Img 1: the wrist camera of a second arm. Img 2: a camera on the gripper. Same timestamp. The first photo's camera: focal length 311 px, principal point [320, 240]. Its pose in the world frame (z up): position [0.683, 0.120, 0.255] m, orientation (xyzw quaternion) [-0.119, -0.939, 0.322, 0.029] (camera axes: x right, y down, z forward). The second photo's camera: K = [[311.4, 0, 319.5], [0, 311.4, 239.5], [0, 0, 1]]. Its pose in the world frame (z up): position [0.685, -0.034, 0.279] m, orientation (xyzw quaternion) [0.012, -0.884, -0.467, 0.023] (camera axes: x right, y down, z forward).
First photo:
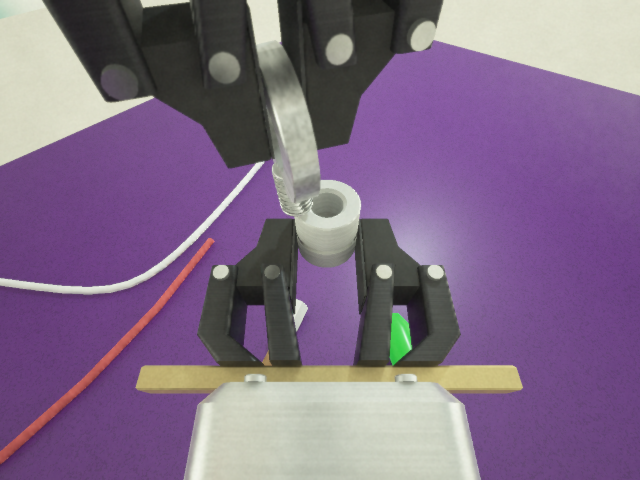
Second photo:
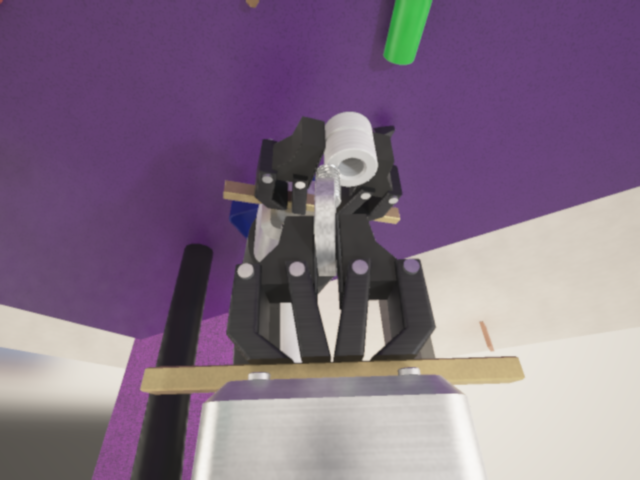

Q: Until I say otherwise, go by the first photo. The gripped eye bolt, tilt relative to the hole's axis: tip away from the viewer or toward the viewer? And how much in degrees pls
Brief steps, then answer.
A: If it were straight, the gripped eye bolt would be seen about 42° from end-on
It's seen about 42° from end-on
Its tail end leans 42 - 42 = 0°
Answer: 0°
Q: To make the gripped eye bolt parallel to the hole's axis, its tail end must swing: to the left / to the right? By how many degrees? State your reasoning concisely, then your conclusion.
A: Tip at [297, 204]
30 mm back along its center line: [280, 116]
If it were straight, that would be at [287, 115]
The difference has a component of 7.1 px to the left
At about 4.42 px/mm, that's 7.1 / 4.42 = 1.6 mm
Its tail end leans asin(1.6 / 30) = 3° that way, so its tip points to the right
Answer: right, 3°
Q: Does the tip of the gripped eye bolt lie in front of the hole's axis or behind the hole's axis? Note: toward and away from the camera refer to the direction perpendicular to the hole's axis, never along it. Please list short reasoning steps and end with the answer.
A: The first photo: tip at [297, 204], hole at [326, 202]
The second photo: tip at [328, 172], hole at [351, 169]
Let g be the gap along the axis, d the offset away from the first photo's camera, and s the offset to the right in the first photo
s ≈ -9.3 mm
In the first photo it looks -0.7 mm out along the axis: 0.67 g + 0.74 d + 0.05 s = -0.7
In the second photo it looks 0.0 mm out along the axis: 0.72 g - 0.64 d + 0.27 s = 0.0
Solving: g = 1.8 mm, d = -1.9 mm
Answer: in front
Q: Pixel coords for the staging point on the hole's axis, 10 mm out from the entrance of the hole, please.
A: [327, 179]
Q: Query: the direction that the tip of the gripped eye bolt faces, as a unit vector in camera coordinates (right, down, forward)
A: [0.07, 0.57, 0.82]
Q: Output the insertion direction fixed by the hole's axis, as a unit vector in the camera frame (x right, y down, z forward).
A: [0.01, 0.58, 0.81]
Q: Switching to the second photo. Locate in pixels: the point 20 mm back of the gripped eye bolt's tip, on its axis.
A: [327, 212]
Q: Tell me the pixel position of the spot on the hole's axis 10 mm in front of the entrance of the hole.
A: [353, 188]
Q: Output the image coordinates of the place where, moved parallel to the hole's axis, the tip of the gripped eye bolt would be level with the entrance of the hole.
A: [327, 169]
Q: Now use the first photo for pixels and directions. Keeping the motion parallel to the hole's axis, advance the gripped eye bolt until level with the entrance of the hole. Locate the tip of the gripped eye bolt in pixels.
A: [297, 208]
